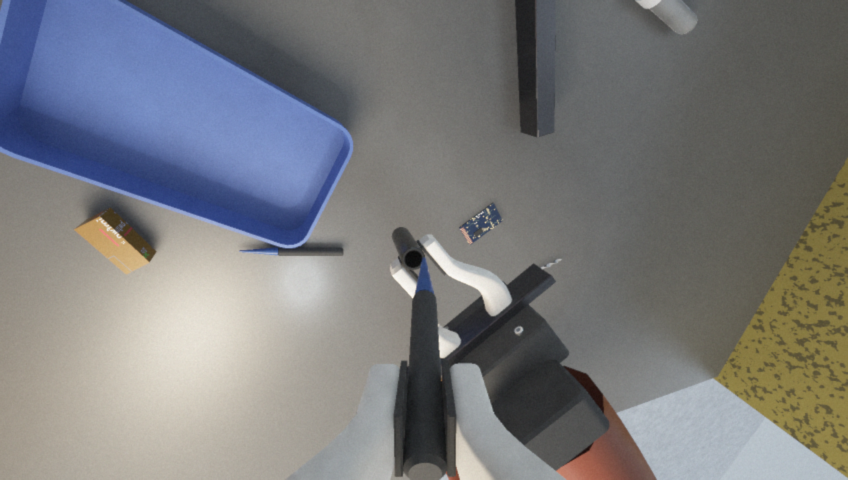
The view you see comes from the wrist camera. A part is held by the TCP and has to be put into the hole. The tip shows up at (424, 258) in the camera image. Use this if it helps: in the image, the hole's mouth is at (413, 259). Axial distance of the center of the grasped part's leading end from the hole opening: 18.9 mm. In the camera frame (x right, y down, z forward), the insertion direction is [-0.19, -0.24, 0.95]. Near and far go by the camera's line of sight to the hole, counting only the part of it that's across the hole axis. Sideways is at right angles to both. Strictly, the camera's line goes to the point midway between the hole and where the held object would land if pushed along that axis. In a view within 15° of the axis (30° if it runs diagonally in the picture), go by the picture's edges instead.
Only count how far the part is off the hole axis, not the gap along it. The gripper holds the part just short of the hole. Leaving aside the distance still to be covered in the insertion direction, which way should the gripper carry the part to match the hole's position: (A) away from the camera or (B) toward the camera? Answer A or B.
A

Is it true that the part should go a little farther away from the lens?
Yes

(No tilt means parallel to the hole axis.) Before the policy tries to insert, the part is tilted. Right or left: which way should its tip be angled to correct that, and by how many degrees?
Left, 13.4 degrees

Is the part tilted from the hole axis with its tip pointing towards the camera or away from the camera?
Towards

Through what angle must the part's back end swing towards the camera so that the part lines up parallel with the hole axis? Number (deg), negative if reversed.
+2.3

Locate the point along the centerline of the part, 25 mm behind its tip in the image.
(424, 290)

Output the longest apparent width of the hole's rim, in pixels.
19

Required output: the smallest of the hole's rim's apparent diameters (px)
17

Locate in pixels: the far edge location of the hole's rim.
(417, 266)

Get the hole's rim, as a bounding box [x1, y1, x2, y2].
[404, 250, 422, 267]

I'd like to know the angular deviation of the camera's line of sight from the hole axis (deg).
19.5

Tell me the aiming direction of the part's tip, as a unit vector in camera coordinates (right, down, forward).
[0.00, -0.38, 0.92]

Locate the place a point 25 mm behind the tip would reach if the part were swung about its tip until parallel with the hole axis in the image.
(438, 280)

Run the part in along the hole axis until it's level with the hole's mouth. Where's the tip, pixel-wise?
(416, 246)

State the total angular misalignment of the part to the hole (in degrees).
13.6
